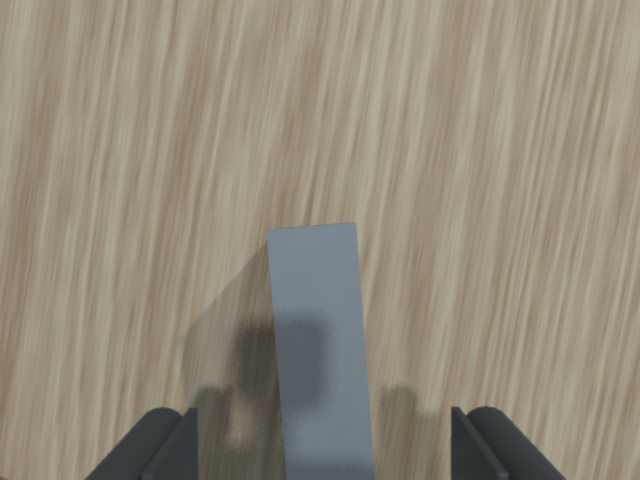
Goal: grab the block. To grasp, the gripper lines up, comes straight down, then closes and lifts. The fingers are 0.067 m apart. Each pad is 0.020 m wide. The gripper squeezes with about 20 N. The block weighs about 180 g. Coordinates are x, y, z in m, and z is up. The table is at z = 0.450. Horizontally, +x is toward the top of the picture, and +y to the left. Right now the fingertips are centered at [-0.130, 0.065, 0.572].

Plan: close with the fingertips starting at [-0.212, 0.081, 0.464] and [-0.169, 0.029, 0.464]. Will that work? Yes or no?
No
